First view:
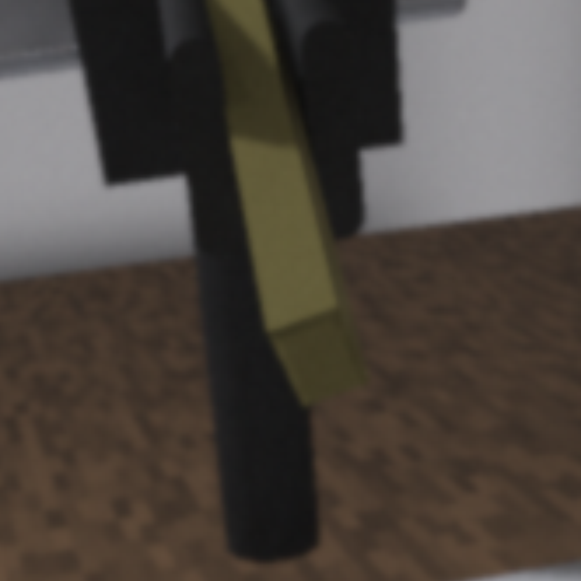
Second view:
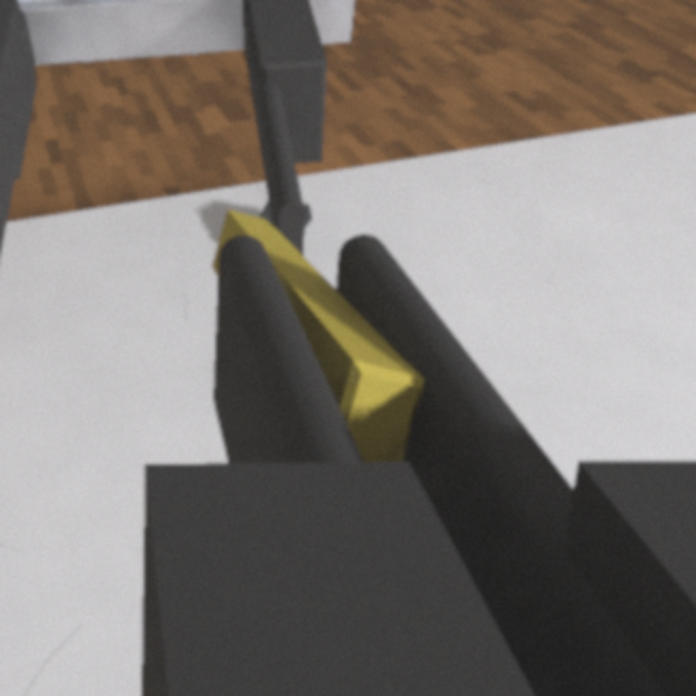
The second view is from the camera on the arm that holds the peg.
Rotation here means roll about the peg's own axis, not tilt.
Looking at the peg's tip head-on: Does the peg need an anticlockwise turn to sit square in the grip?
no
